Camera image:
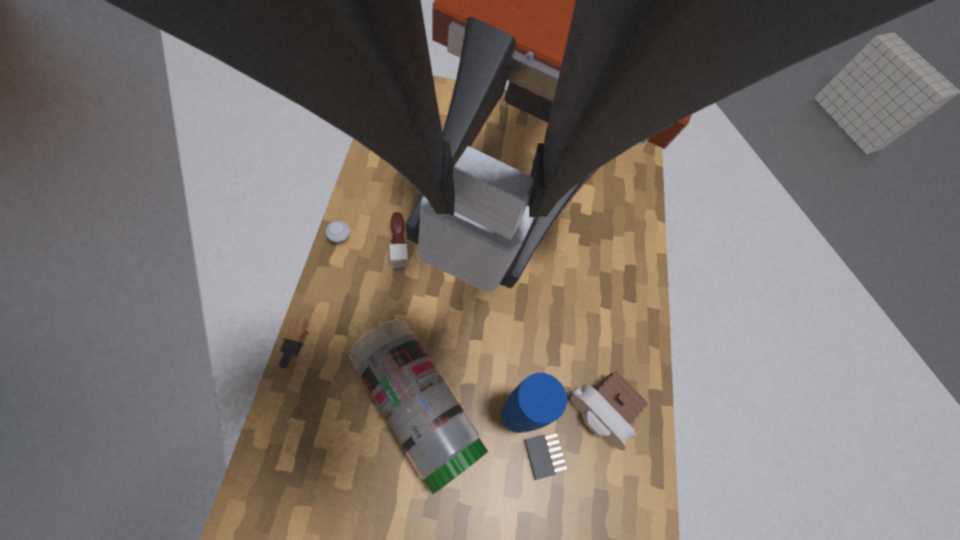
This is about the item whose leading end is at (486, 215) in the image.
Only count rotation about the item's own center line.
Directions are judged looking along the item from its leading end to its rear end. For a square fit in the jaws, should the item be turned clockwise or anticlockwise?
Clockwise
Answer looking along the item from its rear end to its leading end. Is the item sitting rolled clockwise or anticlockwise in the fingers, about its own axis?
Clockwise
